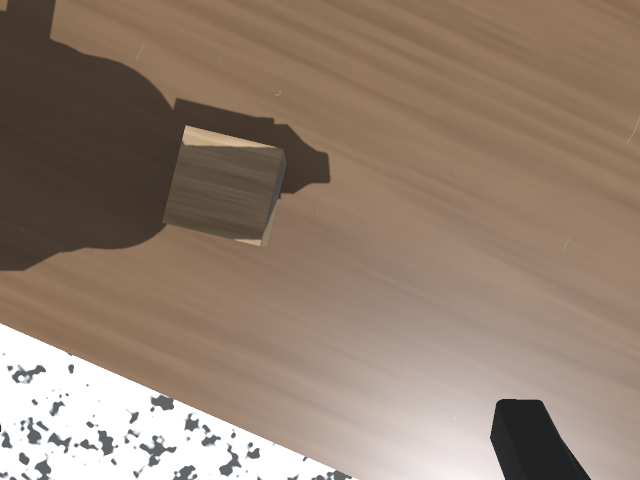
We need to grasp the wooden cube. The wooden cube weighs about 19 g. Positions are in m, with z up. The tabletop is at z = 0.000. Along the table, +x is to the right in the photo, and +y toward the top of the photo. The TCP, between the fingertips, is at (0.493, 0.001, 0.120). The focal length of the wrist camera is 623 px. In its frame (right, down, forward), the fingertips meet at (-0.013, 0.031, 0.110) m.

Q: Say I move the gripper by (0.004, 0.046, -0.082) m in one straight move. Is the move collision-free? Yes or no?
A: Yes
